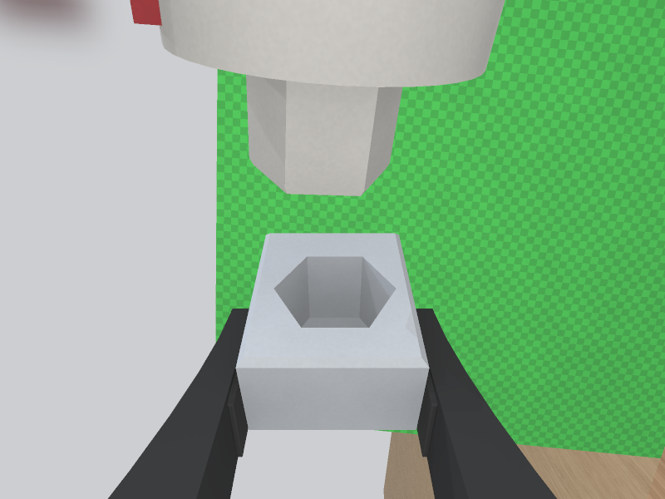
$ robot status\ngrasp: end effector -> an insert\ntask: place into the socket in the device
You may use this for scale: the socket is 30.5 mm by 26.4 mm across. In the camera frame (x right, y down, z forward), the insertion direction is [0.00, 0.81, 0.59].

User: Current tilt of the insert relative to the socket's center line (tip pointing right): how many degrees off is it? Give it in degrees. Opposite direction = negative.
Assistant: -5
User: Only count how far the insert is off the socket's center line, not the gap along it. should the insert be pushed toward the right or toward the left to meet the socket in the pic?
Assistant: toward the right
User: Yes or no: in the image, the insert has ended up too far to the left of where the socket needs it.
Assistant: Yes
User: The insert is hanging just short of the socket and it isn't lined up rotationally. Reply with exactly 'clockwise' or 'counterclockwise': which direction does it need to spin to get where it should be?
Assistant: clockwise
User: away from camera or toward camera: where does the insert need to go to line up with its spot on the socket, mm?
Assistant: toward camera, 5.3 mm
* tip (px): (320, 167)
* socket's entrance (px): (334, 288)
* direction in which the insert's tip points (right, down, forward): [-0.08, 0.81, 0.59]
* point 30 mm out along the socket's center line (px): (335, 179)
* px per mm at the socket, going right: 4.0
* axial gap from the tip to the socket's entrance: 30.3 mm
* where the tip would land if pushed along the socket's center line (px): (322, 275)
